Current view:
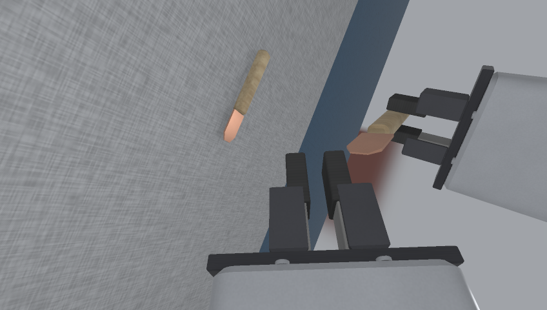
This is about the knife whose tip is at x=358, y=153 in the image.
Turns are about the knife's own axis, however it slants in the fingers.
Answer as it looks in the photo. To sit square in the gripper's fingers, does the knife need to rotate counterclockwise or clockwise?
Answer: clockwise

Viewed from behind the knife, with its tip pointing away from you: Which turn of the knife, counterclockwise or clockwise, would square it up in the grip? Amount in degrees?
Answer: counterclockwise, 14°

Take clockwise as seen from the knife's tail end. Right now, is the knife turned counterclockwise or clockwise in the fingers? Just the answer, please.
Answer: clockwise
